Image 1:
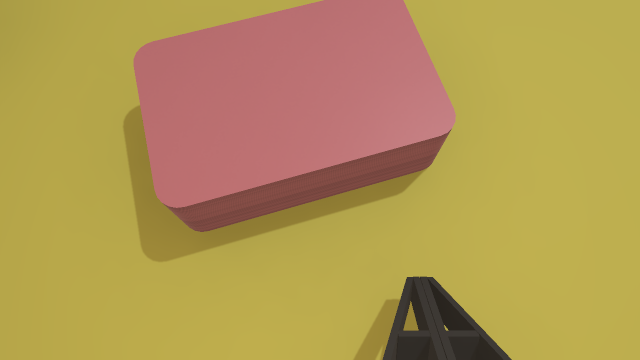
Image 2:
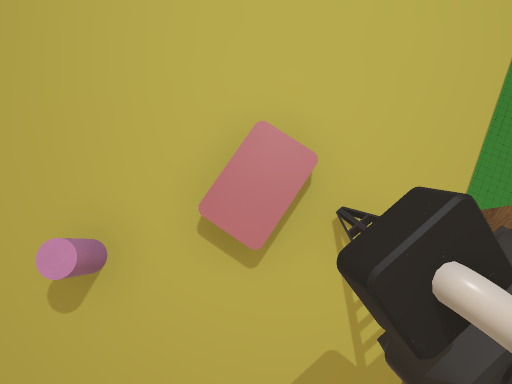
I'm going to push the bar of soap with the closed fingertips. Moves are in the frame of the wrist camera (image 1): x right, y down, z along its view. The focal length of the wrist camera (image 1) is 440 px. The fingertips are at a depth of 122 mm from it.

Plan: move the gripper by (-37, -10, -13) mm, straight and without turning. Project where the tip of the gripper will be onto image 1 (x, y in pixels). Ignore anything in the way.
(281, 262)

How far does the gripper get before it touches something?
All the way
